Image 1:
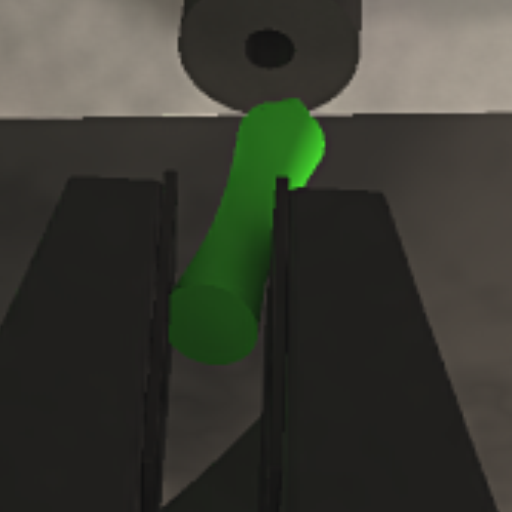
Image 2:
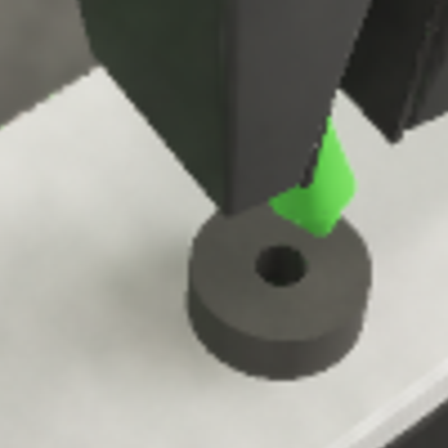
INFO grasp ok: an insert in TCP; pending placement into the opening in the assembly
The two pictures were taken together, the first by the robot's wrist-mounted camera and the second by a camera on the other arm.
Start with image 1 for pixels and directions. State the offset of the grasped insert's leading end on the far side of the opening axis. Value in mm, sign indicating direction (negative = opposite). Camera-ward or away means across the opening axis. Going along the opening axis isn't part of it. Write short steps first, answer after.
Image 1: tip at x=294, y=106, opening at x=268, y=49
Image 2: tip at x=320, y=228, opening at x=280, y=265
Let g be the gap along the axis, d the offset away from image 1's camera, and s the offset to the right in image 1
s ≈ 2.5 mm
In image 1 it looks 4.4 mm out along the axis: 0.65 g + 0.76 d - 0.01 s = 4.4
In image 2 it looks 3.4 mm out along the axis: 0.58 g - 0.61 d + 0.54 s = 3.4
Solving: g = 5.1 mm, d = 1.5 mm
Answer: 1.5
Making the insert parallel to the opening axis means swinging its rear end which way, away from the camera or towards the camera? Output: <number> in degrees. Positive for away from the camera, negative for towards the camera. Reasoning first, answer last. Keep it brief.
If it were straight, the insert would be seen about 42° from end-on
It's seen about 33° from end-on
Its rear end leans 42 - 33 = 9° towards the camera, so its tip points away from the camera
Answer: 9
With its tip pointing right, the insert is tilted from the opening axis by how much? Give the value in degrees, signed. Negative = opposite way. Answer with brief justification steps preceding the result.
Tip at x=294, y=106
20 mm back along its center line: x=239, y=246
If it were straight, that would be at x=279, y=287
The difference has a component of 43.7 px left
At about 13.66 px/mm, that's 43.7 / 13.66 = 3.2 mm
Its rear end leans asin(3.2 / 20) = 9° that way, so its tip points right
Answer: 9
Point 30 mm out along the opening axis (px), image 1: x=242, y=320
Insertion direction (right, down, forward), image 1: [0.11, -0.69, 0.72]
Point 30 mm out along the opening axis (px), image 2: x=311, y=27
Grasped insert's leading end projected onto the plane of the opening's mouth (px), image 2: x=315, y=264
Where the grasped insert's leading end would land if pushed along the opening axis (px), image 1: x=297, y=65
